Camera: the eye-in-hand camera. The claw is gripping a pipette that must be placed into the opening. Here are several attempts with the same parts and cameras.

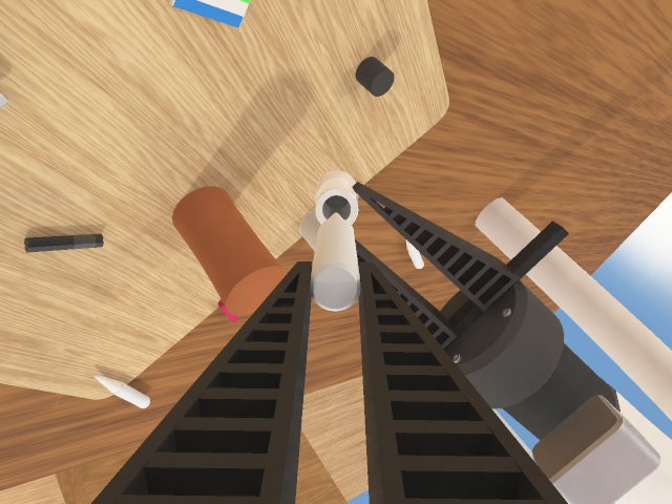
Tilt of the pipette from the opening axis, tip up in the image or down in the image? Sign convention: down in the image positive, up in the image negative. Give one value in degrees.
0
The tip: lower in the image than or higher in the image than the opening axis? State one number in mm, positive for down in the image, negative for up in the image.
0.3
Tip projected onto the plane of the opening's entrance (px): [336, 210]

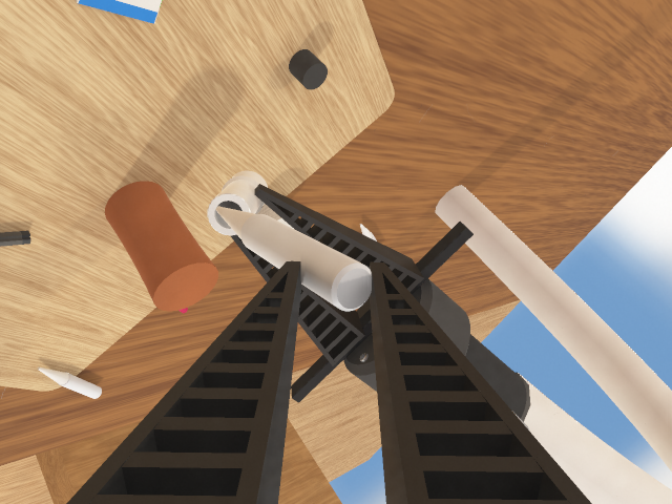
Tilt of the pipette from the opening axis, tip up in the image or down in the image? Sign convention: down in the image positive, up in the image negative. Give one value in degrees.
-2
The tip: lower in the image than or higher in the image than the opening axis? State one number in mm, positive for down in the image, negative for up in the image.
-7.7
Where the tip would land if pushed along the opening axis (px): [229, 197]

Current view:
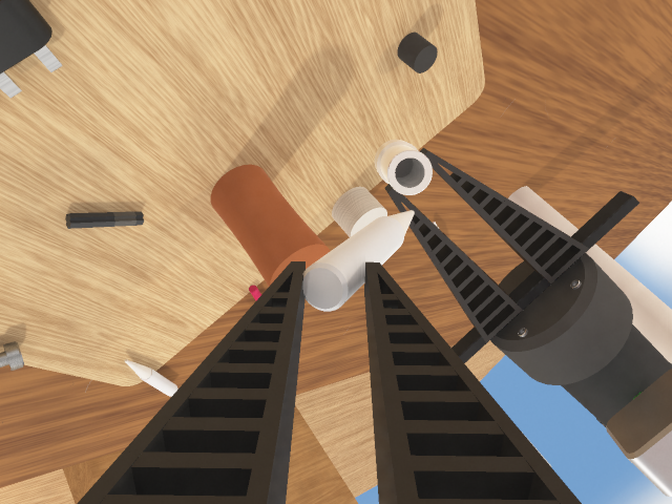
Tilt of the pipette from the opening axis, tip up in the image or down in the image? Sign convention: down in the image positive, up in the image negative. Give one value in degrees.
-1
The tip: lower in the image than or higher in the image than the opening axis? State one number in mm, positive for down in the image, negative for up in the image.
14.7
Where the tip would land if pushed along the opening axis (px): [407, 207]

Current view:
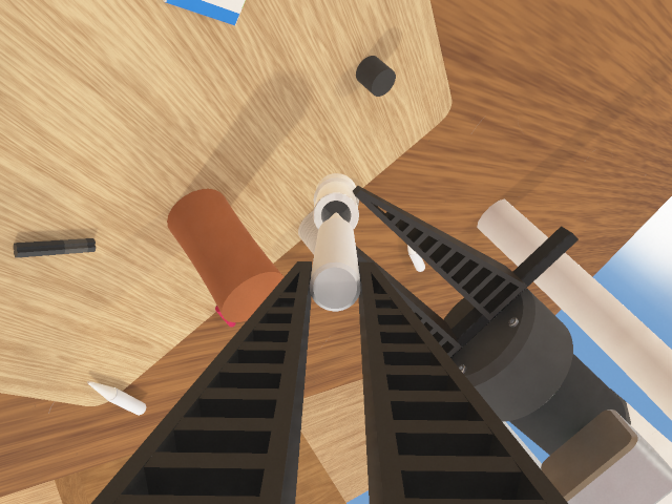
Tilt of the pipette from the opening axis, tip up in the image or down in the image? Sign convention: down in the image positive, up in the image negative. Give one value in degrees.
0
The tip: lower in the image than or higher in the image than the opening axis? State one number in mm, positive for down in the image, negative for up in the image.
0.0
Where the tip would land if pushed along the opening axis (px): [336, 215]
